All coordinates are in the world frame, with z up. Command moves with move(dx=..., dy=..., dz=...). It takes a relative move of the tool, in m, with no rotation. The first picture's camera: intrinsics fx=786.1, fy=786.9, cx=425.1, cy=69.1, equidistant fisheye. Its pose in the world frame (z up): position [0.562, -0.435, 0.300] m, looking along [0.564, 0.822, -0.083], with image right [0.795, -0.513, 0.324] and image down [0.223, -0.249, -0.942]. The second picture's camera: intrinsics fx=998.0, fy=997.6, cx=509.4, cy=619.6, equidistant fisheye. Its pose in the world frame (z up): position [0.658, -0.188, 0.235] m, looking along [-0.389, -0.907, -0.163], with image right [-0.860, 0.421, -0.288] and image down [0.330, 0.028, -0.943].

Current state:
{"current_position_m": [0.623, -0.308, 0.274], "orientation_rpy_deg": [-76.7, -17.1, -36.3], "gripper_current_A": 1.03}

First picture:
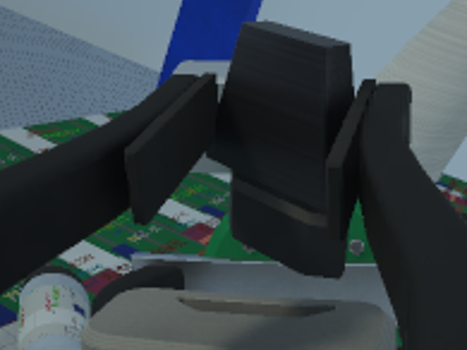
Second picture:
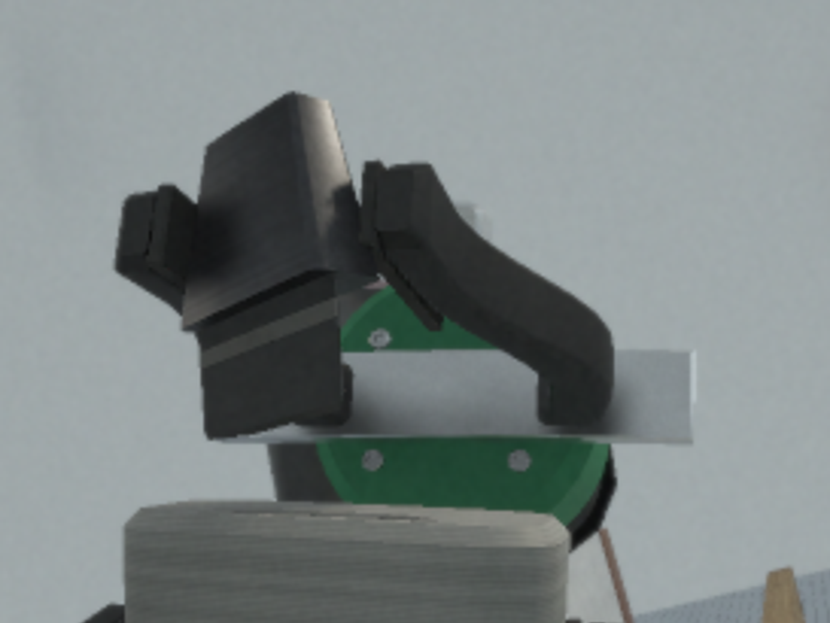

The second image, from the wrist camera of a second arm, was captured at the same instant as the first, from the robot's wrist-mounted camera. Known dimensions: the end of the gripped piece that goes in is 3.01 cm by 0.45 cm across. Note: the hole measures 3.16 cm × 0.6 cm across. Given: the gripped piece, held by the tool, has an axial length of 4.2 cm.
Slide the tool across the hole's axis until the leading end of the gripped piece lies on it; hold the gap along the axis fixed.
move(dx=-0.004, dy=0.003, dz=-0.002)
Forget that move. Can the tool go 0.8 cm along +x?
move(dx=0.008, dy=0.000, dz=0.000)
